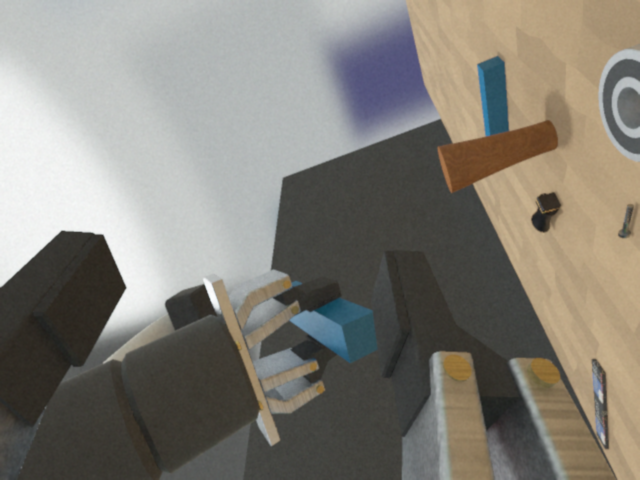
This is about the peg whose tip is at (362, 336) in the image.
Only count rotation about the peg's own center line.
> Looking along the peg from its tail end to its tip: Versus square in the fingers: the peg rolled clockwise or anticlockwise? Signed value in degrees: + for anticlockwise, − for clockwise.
+4
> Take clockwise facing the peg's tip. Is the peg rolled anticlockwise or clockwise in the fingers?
clockwise
